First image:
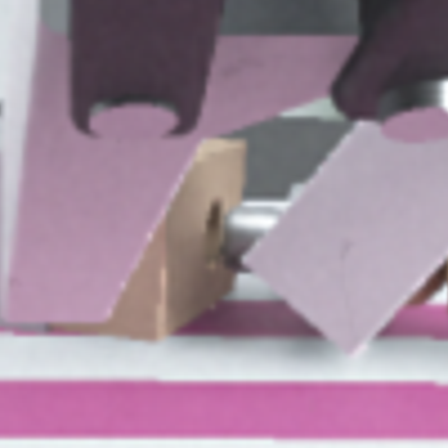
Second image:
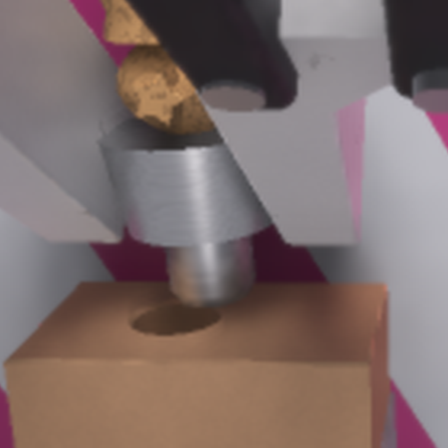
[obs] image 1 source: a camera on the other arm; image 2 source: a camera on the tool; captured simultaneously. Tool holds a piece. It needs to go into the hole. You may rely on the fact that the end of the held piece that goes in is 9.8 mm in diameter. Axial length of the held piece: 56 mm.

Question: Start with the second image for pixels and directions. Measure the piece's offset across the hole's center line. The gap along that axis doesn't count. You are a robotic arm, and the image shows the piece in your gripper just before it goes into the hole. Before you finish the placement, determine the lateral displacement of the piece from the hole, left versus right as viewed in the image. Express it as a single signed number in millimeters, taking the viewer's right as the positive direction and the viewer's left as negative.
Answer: +4.6 mm
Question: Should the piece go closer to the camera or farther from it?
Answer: Farther
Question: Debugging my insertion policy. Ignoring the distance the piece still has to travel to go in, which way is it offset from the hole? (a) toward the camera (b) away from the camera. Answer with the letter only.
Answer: a
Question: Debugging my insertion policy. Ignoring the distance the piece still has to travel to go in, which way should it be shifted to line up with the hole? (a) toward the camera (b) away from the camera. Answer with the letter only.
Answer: b
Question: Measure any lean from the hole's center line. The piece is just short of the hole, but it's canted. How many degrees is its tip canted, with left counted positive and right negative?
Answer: -3.2°
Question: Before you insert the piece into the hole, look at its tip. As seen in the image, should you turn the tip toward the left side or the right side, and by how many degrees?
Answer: The left side, 3.2 degrees
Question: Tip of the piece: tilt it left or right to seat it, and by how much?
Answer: Left by 3.2°
